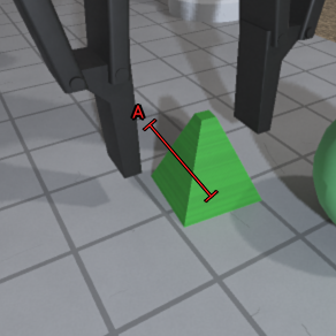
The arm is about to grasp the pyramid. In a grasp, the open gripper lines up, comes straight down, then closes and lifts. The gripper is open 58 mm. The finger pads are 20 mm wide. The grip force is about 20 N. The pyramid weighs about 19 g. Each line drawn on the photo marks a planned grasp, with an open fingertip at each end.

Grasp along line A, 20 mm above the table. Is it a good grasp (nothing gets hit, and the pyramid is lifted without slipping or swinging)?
Yes.
